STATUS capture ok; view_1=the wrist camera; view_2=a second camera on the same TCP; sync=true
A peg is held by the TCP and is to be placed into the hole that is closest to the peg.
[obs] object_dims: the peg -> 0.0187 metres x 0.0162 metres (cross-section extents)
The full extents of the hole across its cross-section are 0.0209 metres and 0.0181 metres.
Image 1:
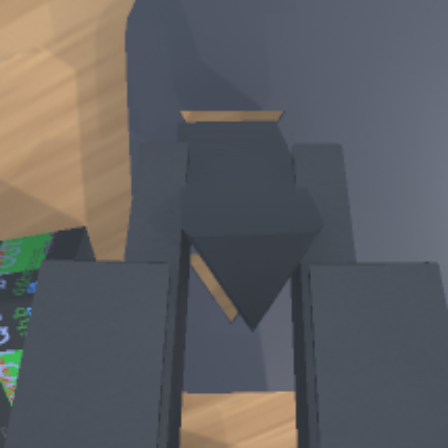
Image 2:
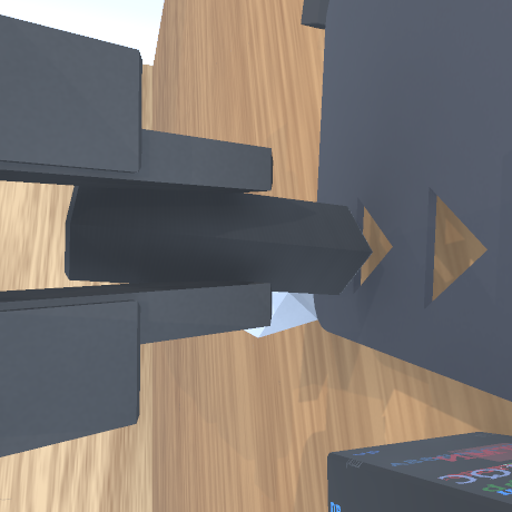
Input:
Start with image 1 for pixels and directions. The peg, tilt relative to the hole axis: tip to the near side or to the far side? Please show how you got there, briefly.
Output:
Tip at (226, 147)
30 mm back along its center line: (240, 208)
If it were straight, that would be at (230, 215)
The difference has a component of 6.0 px to the near side
At about 5.8 px/mm, that's 6.0 / 5.8 = 1.0 mm
Its back end leans asin(1.0 / 30) = 2° that way, so its tip points to the far side
Answer: Far side
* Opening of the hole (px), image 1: (231, 140)
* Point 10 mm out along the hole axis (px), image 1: (233, 159)
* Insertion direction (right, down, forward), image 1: [-0.04, -0.34, 0.94]
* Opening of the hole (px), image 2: (366, 245)
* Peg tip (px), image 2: (355, 251)
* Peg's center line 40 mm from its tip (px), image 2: (135, 230)
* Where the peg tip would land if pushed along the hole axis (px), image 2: (367, 251)
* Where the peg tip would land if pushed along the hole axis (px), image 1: (225, 142)
